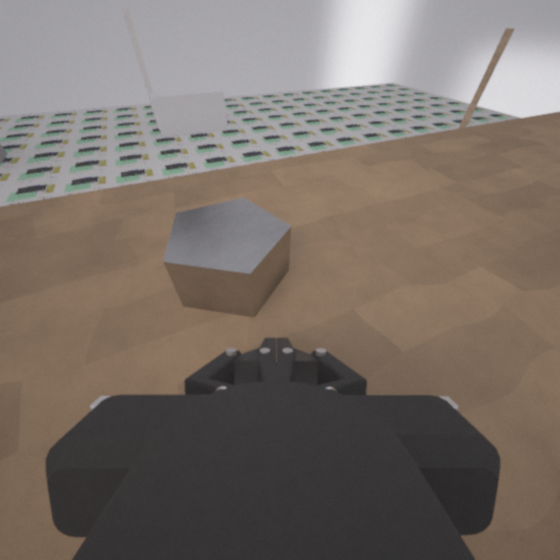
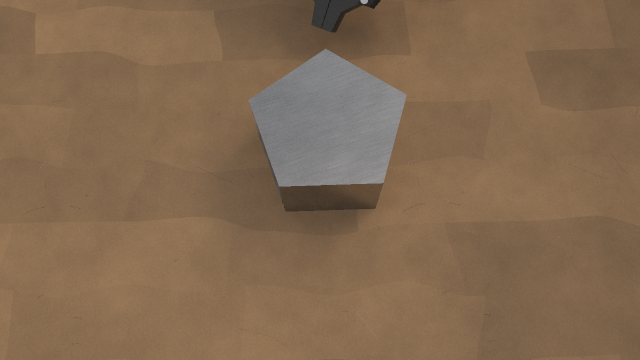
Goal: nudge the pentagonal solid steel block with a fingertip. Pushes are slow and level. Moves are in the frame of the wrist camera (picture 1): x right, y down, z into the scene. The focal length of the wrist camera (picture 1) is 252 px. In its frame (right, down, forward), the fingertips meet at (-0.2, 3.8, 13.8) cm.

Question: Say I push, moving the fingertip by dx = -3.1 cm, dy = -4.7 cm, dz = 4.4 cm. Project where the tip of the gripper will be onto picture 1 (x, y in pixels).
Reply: (233, 266)

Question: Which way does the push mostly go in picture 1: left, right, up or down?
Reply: up

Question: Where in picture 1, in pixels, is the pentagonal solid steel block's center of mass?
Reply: (230, 255)

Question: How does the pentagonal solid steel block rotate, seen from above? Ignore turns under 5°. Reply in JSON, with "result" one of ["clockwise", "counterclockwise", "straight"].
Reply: {"result": "straight"}
